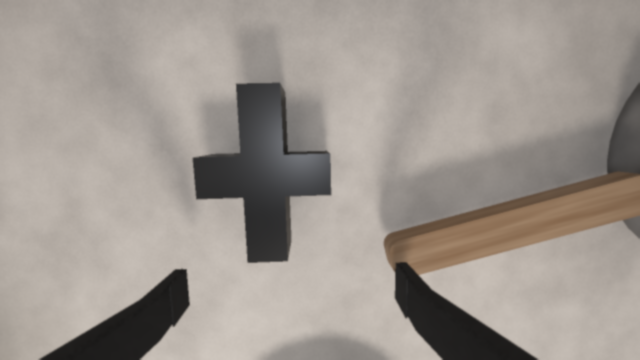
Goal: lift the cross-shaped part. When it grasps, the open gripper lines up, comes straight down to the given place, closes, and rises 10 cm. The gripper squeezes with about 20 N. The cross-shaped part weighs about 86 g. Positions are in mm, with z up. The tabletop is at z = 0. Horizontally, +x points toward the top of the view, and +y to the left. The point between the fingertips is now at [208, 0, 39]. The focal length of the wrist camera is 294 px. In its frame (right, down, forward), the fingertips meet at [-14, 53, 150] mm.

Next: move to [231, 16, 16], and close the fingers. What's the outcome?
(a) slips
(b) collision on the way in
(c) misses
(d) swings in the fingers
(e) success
e

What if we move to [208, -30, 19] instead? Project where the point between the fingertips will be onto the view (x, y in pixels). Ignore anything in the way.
[347, 265]

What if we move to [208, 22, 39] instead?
[249, 284]

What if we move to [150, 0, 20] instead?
[296, 358]
